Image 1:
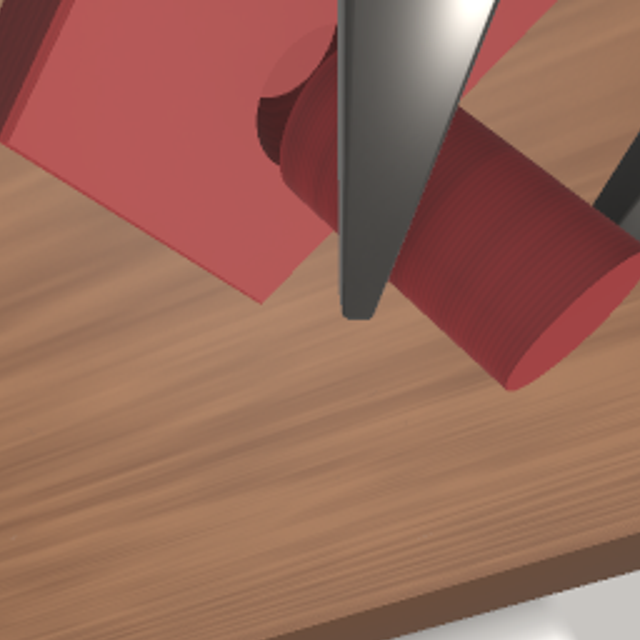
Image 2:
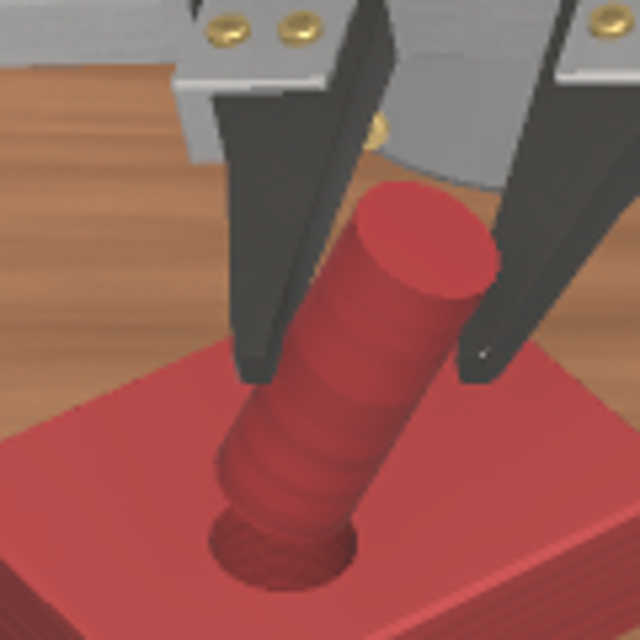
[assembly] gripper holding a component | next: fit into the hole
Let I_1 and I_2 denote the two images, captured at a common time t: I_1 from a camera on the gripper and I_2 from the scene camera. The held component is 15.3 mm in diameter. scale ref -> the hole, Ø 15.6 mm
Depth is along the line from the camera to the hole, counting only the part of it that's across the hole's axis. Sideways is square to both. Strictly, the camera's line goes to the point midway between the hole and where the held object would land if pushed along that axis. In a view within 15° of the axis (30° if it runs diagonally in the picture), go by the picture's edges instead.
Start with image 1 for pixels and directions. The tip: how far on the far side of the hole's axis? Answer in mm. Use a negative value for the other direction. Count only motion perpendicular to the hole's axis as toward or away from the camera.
-2
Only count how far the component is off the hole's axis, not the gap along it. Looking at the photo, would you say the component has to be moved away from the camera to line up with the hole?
Yes
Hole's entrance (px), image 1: (317, 103)
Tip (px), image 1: (332, 123)
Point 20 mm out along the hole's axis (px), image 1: (372, 214)
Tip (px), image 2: (283, 485)
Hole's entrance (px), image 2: (283, 541)
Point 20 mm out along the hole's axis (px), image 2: (289, 394)
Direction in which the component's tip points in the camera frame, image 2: [-0.38, 0.54, 0.75]
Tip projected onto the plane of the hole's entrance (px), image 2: (281, 531)
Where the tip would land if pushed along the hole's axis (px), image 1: (315, 90)
